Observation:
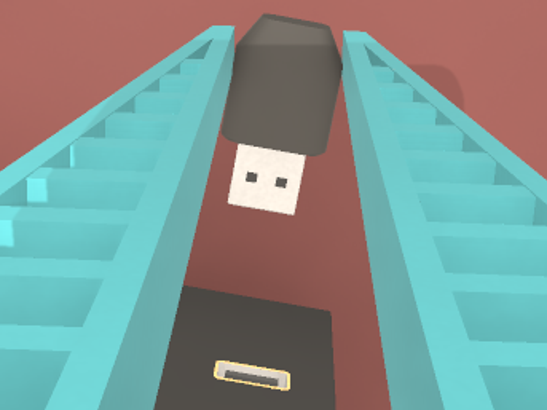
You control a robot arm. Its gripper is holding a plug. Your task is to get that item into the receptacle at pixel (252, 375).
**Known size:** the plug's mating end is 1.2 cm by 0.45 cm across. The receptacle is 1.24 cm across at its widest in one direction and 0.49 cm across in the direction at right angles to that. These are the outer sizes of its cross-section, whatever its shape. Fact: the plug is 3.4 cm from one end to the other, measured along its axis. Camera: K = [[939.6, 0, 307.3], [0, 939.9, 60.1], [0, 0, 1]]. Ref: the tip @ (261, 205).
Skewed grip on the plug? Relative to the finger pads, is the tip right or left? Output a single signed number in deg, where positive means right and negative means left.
-8
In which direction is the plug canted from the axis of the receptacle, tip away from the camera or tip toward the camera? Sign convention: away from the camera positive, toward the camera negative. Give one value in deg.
0
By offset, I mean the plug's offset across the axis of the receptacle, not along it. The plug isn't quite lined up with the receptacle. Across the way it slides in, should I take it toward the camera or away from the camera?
toward
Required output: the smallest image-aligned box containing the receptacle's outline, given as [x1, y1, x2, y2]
[216, 361, 287, 388]
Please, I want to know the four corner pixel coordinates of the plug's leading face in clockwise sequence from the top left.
(228, 195), (293, 206), (293, 215), (227, 204)
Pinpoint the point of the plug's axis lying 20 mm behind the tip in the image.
(281, 99)
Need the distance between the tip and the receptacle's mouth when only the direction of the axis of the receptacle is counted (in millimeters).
28.1
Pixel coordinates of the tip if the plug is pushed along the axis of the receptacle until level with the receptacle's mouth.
(234, 345)
